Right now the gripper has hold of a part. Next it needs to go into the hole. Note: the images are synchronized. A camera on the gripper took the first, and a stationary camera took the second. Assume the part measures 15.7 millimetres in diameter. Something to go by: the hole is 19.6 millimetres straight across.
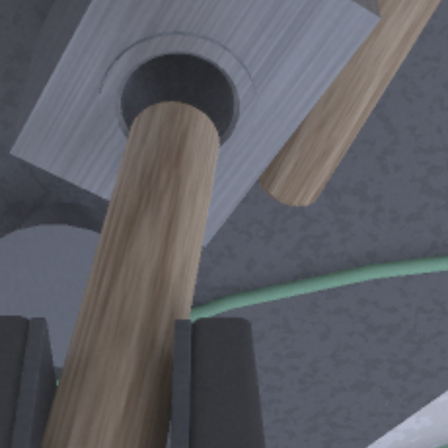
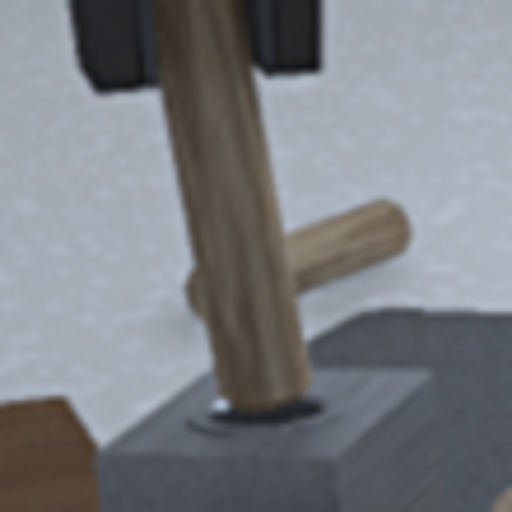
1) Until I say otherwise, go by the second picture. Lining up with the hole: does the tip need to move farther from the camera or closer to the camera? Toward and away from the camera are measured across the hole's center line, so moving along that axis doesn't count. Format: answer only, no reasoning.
farther
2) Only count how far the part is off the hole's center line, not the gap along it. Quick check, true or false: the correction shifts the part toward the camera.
False
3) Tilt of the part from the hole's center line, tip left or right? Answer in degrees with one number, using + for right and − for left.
6
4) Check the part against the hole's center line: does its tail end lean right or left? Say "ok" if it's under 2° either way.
left
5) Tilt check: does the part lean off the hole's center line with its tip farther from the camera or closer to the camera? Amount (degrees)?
1° farther
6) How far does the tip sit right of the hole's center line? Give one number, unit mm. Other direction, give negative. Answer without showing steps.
0.4
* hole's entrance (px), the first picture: x=177, y=109
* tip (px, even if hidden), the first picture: x=175, y=136
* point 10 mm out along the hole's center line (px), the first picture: x=175, y=141
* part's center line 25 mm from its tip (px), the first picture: x=154, y=226
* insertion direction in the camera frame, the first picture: [0.04, -0.74, 0.67]
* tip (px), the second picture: x=267, y=399
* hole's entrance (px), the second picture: x=266, y=409
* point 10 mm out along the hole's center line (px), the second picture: x=261, y=351
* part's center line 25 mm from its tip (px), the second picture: x=240, y=254
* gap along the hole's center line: 2.6 mm
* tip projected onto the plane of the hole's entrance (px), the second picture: x=268, y=414
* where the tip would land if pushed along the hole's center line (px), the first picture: x=175, y=128
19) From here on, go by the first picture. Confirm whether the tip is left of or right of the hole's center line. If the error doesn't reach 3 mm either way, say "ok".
ok
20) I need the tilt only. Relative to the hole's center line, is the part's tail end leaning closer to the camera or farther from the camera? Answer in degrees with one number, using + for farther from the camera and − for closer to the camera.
1
